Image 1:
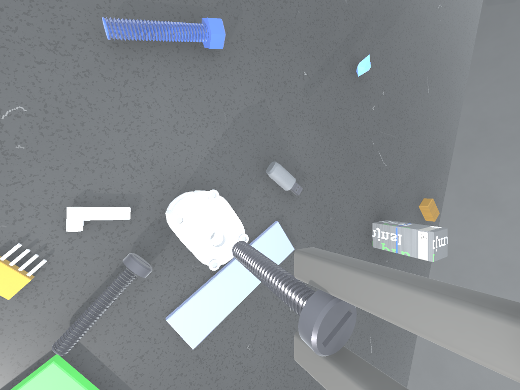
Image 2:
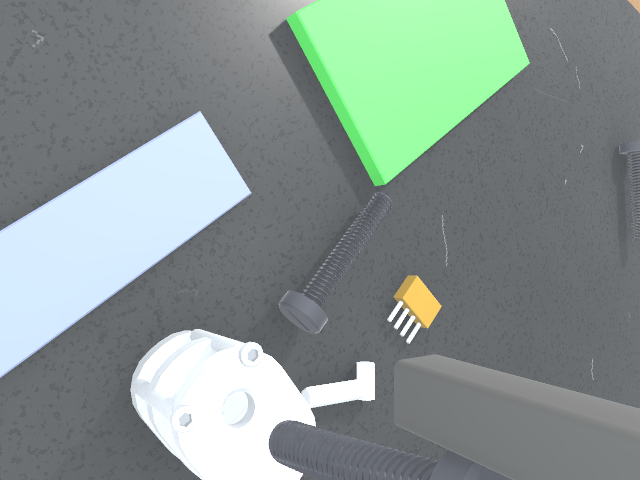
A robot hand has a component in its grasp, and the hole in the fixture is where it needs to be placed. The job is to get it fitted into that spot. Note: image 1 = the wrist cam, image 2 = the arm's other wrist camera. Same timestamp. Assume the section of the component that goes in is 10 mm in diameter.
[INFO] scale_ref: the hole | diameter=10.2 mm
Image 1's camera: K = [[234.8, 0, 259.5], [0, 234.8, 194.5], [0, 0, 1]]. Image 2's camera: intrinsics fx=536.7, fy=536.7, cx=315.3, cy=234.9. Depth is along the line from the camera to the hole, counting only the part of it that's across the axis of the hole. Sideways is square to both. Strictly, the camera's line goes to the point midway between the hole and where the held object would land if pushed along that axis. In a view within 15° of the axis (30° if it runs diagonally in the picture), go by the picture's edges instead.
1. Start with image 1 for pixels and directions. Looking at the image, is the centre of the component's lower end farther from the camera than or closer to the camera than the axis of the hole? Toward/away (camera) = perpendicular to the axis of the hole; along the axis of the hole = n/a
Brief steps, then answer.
Image 1: tip at [239, 249], hole at [218, 239]
Image 2: tip at [286, 441], hole at [240, 410]
Let g be the gap along the axis, d the offset away from image 1's camera, and s the offset downward in image 1
s ≈ -0.9 mm
In image 1 it looks 12.2 mm out along the axis: 0.38 g + 0.92 d + 0.01 s = 12.2
In image 2 it looks 12.9 mm out along the axis: 0.5 g - 0.87 d - 0.03 s = 12.9
Solving: g = 28.4 mm, d = 1.5 mm
Answer: farther
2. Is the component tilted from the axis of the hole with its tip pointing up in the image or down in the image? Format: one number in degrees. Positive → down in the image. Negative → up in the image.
-5
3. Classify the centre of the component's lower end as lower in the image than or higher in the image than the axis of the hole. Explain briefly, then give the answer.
Tip at [239, 249], hole at [218, 239]
Gap along the axis ≈ 28.3 mm
Pushed straight in, it lands at [221, 239]
Its miss has a component of 1.5 px up in the image
Scale that way ≈ 1.64 px/mm
Offset = 1.5 / 1.64 = 0.9 mm
Answer: higher
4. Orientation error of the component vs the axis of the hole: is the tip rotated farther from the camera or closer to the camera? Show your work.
If it were straight, the component would be seen about 28° from end-on
It's seen about 35° from end-on
Its back end leans 35 - 28 = 7° farther from the camera, so its tip points closer to the camera
Answer: closer
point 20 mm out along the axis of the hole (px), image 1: [230, 246]
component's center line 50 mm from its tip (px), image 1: [304, 301]
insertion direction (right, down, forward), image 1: [-0.48, -0.03, 0.87]
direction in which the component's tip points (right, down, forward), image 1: [-0.52, -0.16, 0.84]
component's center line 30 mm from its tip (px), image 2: [360, 467]
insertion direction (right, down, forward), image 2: [-0.55, 0.03, 0.83]
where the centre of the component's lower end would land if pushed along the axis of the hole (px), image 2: [234, 411]
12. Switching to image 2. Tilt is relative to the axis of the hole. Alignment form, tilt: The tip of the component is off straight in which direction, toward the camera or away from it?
The tip is off straight by 6° away from the camera.
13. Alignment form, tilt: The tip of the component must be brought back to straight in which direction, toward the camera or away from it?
The tip must be brought back 6° toward the camera.
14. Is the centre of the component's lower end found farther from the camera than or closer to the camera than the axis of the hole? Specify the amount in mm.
closer, 1.4 mm
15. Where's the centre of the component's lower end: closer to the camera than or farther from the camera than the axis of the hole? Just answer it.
closer
